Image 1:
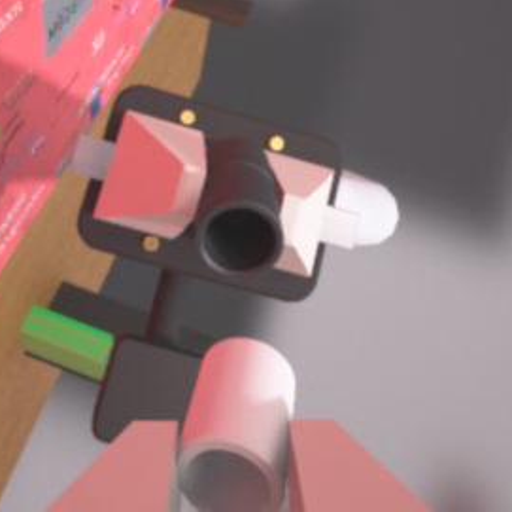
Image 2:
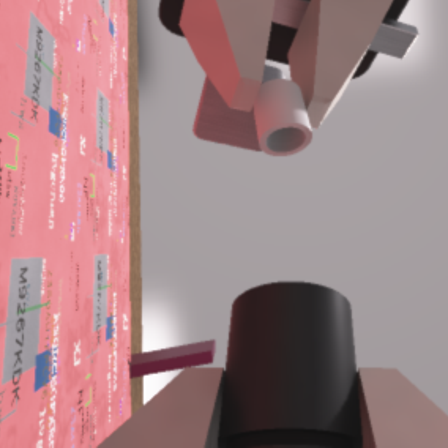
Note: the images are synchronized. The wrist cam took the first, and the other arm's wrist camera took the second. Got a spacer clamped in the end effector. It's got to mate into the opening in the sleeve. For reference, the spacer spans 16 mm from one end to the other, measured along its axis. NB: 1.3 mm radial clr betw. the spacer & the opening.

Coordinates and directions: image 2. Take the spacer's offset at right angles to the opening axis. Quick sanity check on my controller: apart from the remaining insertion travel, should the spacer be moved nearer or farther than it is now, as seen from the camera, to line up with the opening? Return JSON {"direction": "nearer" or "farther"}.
{"direction": "nearer"}
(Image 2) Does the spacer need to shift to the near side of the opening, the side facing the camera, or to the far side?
near
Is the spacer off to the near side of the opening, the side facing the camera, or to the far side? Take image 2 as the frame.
far
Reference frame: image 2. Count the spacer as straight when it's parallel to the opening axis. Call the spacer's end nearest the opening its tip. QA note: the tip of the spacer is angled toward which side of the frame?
Right
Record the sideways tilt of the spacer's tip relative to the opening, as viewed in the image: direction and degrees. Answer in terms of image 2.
Right, 11°
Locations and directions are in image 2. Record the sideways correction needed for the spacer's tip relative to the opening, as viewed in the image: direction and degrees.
Left, 11°
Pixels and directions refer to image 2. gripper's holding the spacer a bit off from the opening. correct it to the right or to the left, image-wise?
to the right
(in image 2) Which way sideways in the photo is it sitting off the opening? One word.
left
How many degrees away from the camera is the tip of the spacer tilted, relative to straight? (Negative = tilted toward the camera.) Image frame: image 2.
4°
